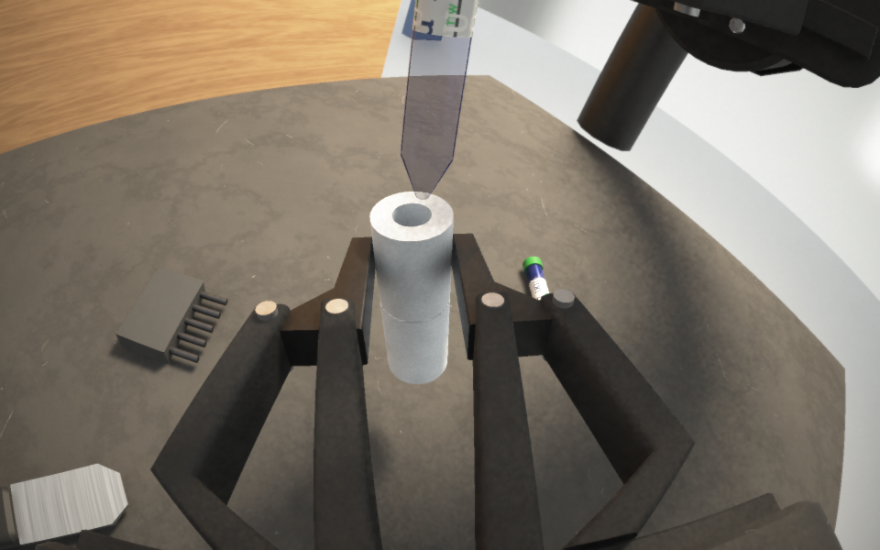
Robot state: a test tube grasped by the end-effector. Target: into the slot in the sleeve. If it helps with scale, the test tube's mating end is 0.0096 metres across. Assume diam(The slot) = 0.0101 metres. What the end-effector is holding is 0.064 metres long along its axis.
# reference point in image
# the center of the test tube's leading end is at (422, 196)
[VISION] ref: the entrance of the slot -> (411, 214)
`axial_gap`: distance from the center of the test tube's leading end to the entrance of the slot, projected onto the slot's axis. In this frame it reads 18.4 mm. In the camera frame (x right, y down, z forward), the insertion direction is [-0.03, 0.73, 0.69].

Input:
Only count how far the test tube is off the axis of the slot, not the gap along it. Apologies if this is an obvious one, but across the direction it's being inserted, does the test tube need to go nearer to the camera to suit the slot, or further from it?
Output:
further
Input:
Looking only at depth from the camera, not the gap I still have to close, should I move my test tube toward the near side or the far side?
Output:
Toward the far side.
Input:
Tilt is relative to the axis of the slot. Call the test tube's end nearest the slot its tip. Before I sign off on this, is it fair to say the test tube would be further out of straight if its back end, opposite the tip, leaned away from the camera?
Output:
Yes
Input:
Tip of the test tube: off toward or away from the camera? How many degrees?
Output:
Toward, 4°
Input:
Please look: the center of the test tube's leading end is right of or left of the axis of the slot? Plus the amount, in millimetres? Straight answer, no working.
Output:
Right, 2 mm
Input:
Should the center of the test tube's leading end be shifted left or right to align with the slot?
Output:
Left
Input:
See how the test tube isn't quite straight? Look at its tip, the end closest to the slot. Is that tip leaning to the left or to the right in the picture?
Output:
Left
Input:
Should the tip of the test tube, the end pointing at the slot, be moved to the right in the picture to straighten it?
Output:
Yes
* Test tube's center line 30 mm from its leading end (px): (441, 39)
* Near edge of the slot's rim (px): (411, 226)
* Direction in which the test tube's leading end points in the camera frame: [-0.13, 0.78, 0.62]
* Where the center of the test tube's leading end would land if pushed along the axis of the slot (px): (423, 267)
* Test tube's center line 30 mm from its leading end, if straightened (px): (421, 40)
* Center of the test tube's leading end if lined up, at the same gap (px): (409, 149)
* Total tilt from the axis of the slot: 8°
